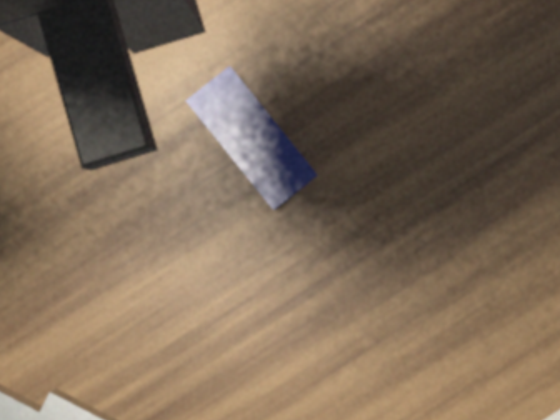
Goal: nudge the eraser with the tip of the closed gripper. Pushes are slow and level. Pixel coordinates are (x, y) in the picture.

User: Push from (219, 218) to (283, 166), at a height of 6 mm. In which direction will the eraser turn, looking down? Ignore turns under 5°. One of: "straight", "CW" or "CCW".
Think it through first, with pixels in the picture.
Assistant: In the picture, it goes mostly right.
The center of mass is at (252, 138).
The push's line passes below the center of mass.
Pushing right, below the center of mass, turns it counterclockwise.
Answer: CCW
